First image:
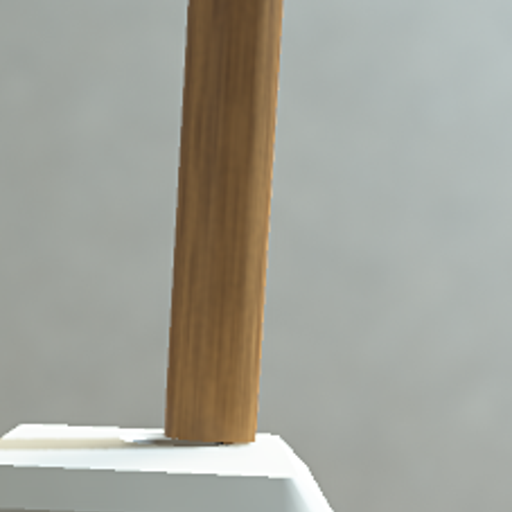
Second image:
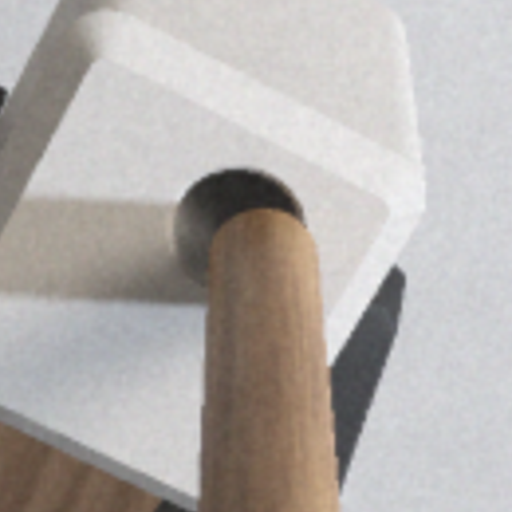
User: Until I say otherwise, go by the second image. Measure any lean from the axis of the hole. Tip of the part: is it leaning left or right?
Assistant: Left.
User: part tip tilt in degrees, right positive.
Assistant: -2
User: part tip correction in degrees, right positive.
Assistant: 2
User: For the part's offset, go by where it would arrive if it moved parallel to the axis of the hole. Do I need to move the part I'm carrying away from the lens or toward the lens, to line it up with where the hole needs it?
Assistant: I need to move it toward the lens.
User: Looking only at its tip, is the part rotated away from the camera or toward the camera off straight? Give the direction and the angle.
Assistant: Away from the camera, 2°
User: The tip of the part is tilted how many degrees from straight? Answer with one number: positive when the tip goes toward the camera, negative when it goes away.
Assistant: -2°
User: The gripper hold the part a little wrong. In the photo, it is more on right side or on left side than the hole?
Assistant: Right side
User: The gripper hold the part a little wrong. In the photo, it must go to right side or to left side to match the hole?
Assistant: Left side
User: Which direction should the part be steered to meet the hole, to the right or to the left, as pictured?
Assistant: It should be steered to the left.
